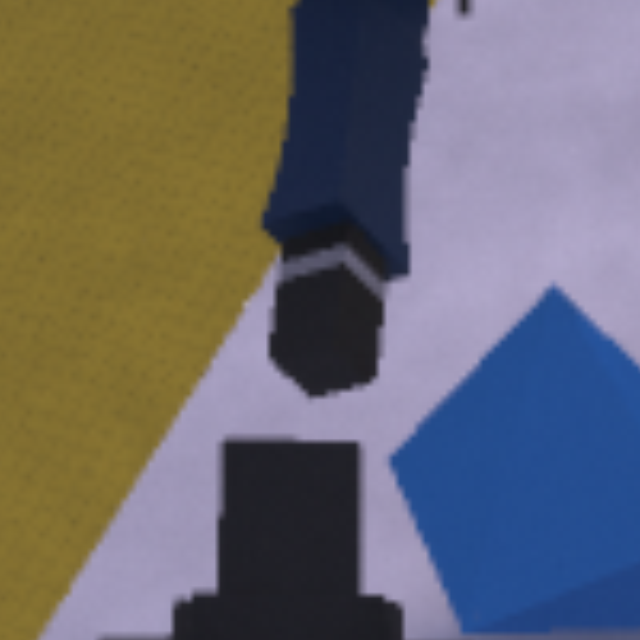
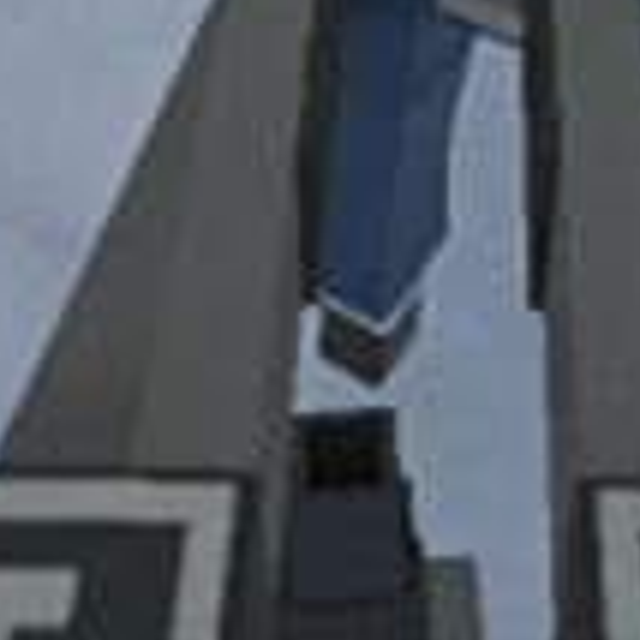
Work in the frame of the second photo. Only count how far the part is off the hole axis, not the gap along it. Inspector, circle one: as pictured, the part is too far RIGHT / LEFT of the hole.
Right
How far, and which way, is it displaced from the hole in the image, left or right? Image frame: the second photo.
2 mm right
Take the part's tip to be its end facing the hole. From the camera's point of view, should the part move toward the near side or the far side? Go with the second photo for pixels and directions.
Toward the near side.
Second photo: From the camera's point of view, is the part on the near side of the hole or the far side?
The far side.
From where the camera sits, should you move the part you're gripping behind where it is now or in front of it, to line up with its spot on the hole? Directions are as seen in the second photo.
In front
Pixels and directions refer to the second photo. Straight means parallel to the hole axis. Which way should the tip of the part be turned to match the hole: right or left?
Right
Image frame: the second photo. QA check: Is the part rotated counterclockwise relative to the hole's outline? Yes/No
No
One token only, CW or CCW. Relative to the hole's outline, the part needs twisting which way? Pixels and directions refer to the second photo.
CCW
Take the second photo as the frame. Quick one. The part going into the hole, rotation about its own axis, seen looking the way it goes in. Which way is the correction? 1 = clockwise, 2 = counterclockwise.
2
